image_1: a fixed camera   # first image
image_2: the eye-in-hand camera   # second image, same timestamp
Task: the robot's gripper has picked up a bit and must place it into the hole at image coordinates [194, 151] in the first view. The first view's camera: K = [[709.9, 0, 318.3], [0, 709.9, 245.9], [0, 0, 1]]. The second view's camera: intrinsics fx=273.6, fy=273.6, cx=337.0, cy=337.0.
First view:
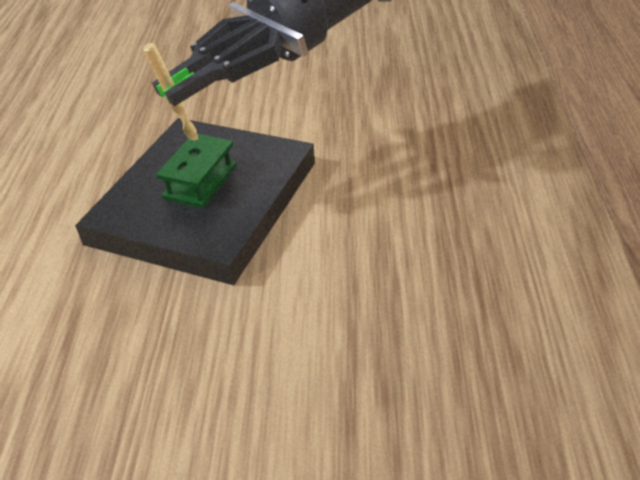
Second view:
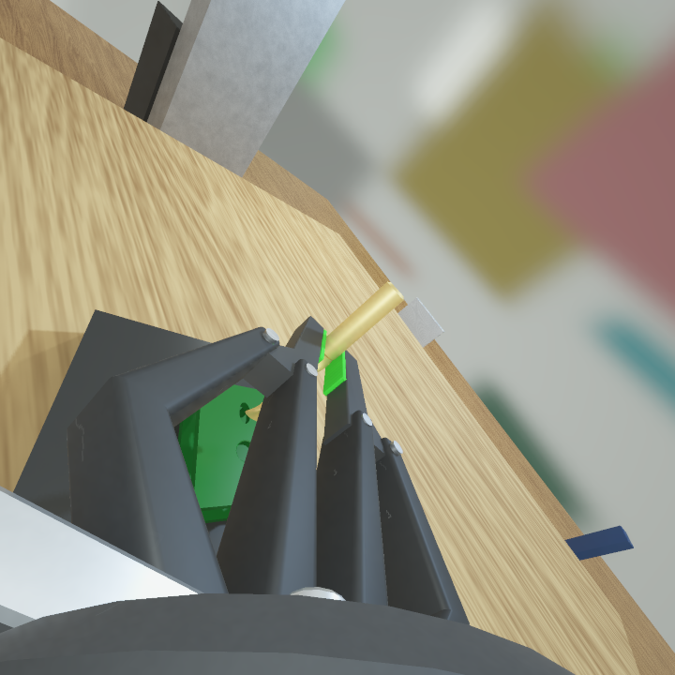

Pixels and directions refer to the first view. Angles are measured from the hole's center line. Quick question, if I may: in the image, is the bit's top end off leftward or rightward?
It is off 11.7° leftward.
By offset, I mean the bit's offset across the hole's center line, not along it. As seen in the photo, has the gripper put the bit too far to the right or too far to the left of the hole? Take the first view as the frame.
It has put it too far to the right.
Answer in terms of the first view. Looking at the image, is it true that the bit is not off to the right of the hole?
No
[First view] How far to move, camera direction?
11 mm away from the camera.
